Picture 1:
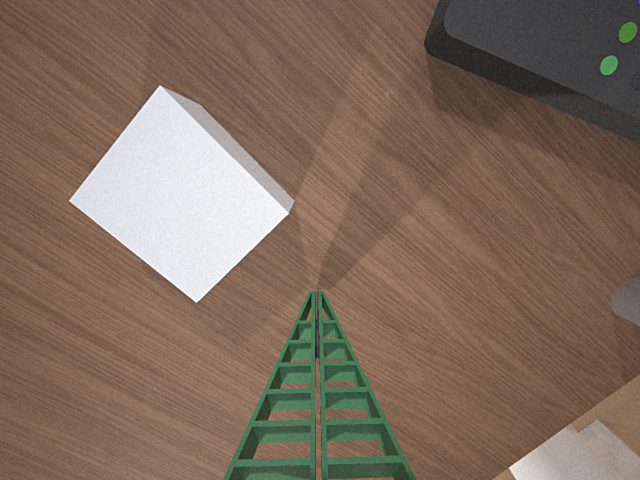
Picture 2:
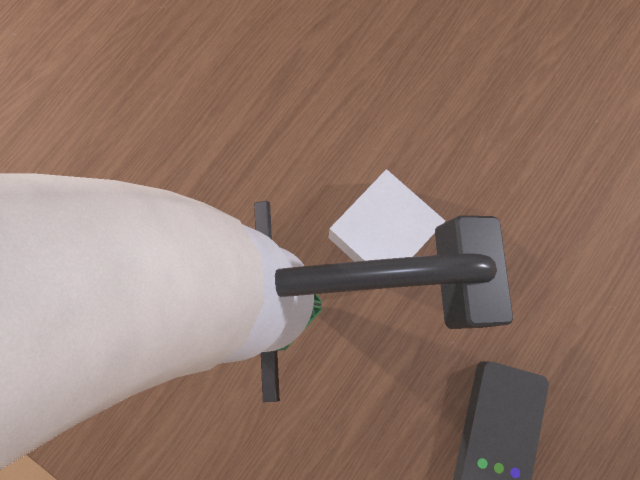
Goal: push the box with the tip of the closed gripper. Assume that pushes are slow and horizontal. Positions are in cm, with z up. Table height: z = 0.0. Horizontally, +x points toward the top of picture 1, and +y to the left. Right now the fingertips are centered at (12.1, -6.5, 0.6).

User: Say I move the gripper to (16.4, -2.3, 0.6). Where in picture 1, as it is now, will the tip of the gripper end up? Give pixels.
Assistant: (237, 225)

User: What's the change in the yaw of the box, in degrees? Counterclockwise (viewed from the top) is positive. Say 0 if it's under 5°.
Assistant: 0
